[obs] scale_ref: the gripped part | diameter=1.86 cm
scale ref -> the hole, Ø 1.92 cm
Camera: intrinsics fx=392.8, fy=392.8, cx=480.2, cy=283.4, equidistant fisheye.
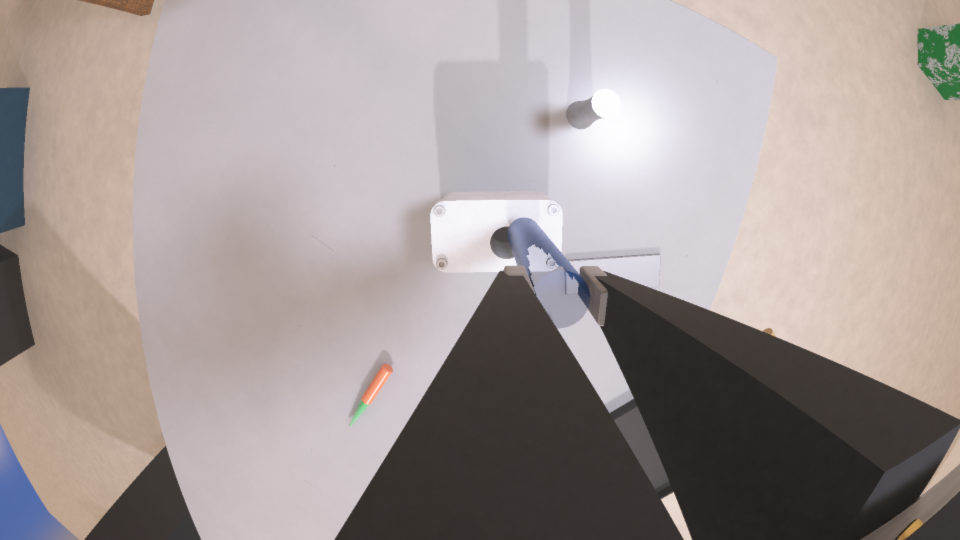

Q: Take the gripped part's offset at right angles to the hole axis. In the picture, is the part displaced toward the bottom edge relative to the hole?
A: No
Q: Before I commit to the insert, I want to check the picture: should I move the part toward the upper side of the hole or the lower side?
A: Move it toward the lower side in the picture.
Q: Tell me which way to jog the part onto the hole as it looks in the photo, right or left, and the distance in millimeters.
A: Left, 9.1 millimeters
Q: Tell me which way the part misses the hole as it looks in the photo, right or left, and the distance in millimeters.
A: Right, 9.1 millimeters
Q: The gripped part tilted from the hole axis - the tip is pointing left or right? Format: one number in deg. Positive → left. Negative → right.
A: 1
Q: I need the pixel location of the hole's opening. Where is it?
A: [506, 243]
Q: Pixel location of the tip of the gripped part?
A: [523, 233]
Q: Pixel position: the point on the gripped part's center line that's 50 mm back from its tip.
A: [535, 255]
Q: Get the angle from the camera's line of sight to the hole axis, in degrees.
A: 12°
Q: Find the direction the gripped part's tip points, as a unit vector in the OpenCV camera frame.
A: [0.00, -0.31, 0.95]
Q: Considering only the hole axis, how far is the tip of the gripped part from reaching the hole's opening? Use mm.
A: Unclear when looking along the axis: roughly 0 to 16 mm. A side view would settle it.
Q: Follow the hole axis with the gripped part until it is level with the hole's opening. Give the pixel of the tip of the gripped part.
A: [523, 231]
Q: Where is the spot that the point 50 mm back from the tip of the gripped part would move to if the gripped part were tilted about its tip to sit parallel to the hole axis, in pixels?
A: [533, 255]
